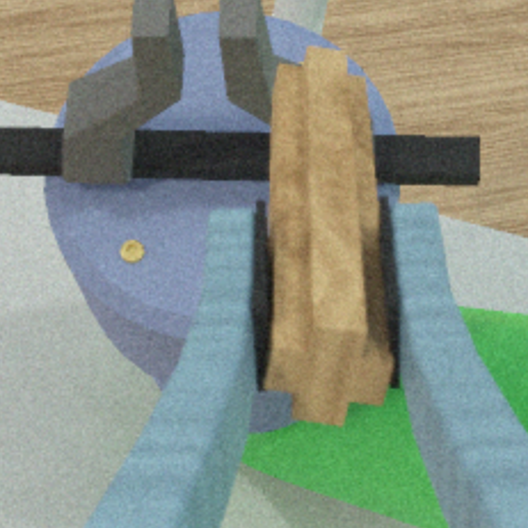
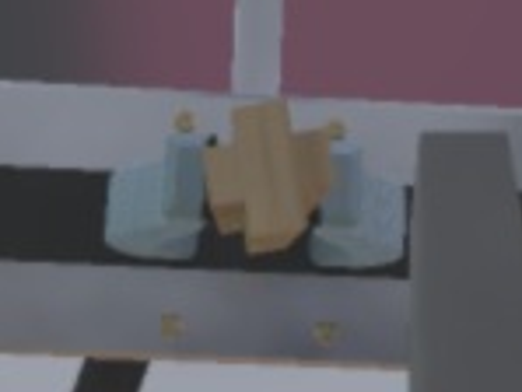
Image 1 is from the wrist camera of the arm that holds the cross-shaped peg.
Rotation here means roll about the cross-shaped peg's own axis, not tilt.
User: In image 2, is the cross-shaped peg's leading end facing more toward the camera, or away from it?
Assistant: Toward
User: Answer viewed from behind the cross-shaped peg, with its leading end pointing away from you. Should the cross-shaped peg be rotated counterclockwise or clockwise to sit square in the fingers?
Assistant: Counterclockwise
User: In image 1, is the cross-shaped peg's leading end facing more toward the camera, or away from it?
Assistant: Away
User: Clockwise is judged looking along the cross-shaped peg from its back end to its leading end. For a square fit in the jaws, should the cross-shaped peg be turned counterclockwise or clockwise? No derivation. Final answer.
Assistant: Counterclockwise
